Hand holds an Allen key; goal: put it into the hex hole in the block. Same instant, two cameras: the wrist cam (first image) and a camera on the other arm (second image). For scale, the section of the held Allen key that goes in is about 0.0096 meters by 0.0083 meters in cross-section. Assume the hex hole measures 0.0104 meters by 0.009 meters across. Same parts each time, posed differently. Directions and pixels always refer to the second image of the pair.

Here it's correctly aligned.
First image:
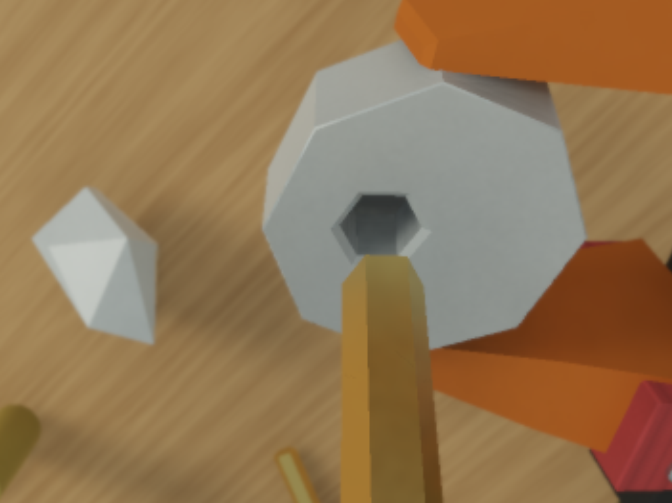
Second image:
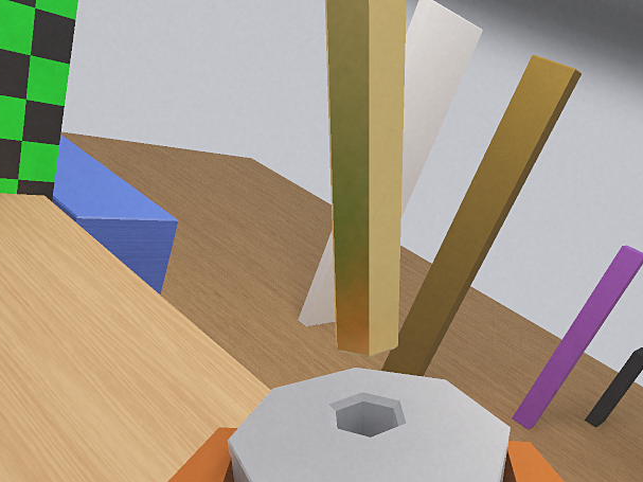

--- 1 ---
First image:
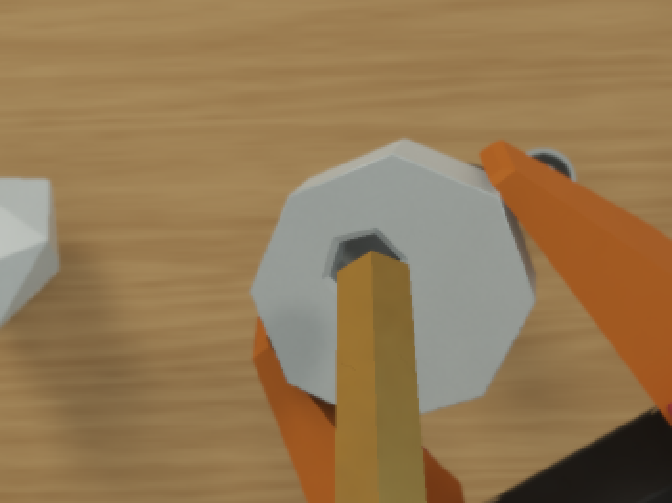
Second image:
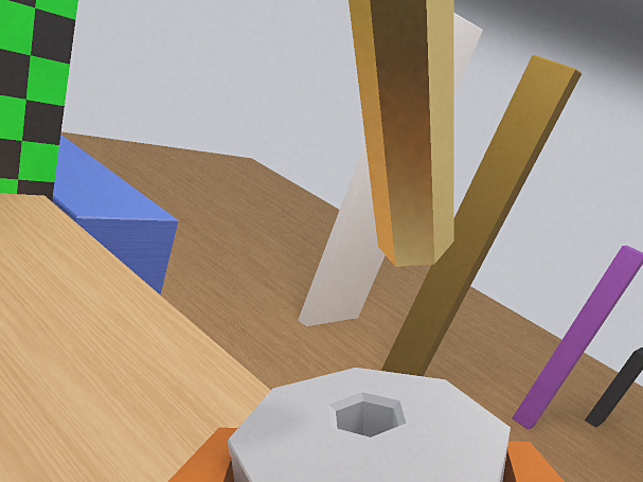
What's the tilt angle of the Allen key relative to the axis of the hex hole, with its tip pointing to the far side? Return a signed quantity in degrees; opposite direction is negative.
22
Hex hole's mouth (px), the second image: (366,413)
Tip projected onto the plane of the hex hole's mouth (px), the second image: (409,411)

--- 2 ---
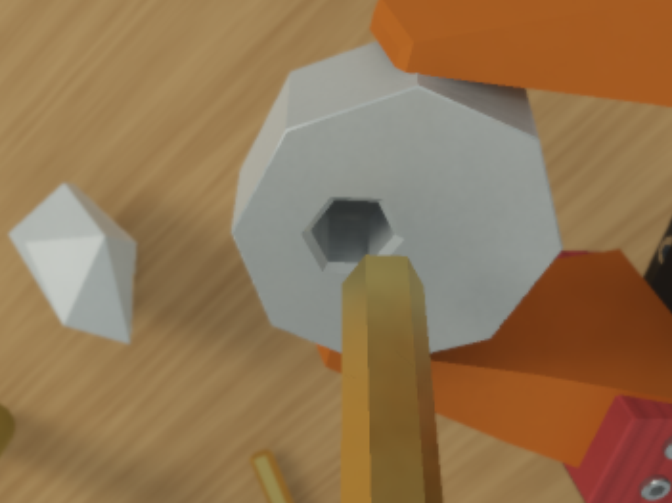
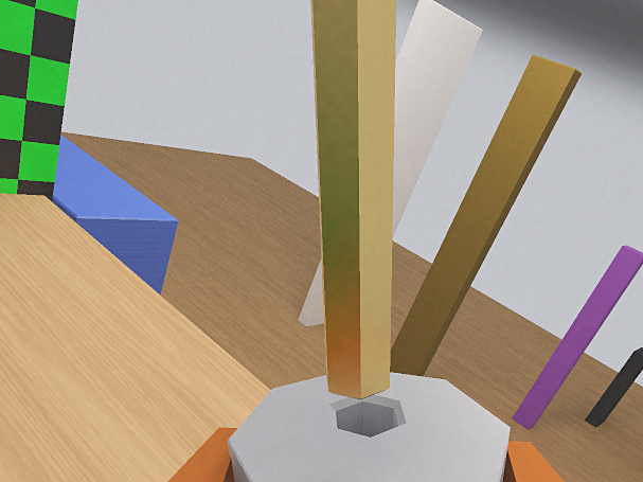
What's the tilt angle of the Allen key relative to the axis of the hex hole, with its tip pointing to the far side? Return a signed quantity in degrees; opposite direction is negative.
0
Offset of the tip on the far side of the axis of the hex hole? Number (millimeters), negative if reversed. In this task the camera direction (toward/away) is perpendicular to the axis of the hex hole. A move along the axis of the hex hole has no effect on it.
-4
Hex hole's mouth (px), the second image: (366,413)
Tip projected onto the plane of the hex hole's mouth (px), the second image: (357,427)

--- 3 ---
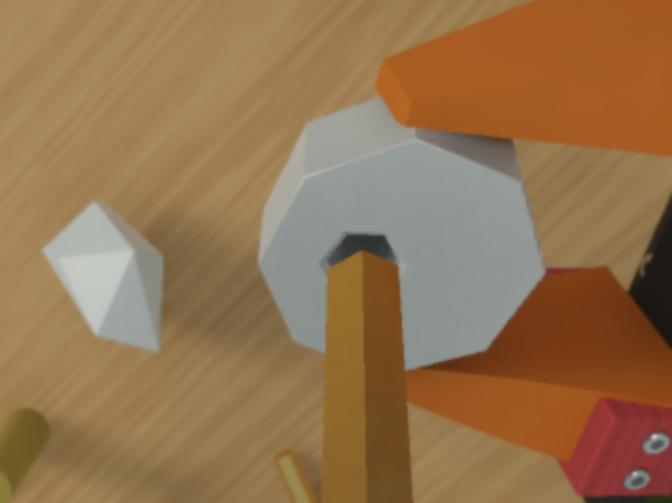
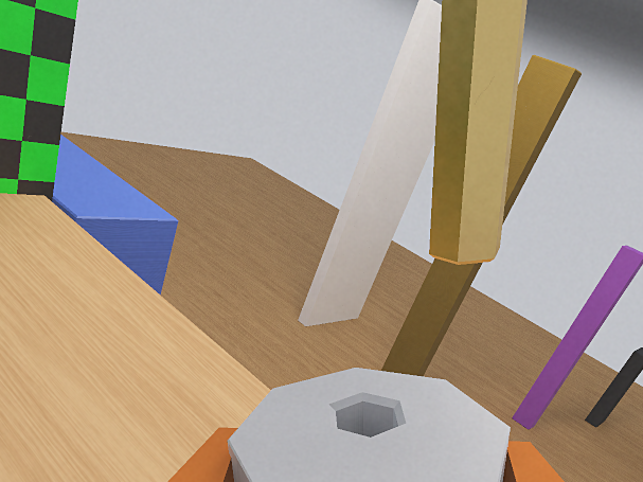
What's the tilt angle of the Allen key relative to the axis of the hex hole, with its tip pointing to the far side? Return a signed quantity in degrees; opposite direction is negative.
0
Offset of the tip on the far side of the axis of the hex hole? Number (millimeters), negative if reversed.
4
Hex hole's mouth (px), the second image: (366,413)
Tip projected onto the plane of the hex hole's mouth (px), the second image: (452,404)

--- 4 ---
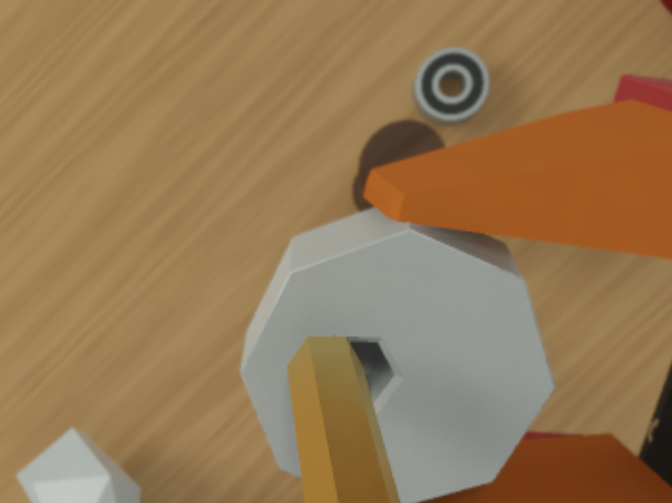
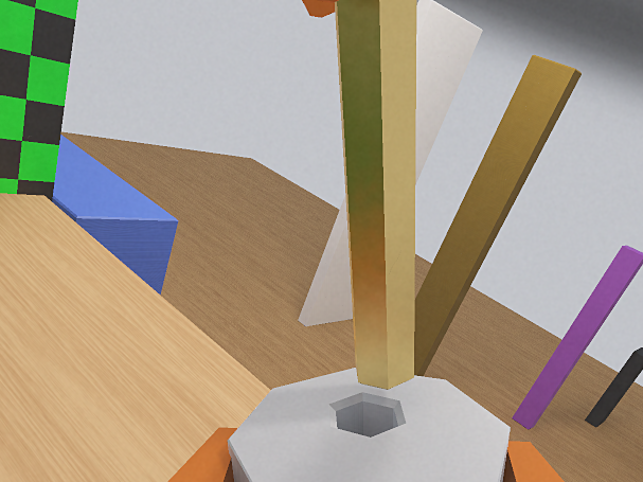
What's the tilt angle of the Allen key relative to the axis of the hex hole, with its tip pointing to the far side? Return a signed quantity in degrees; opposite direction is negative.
5
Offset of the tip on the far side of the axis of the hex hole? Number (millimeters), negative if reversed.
5
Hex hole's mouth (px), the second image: (366,413)
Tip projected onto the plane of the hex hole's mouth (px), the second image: (383,398)
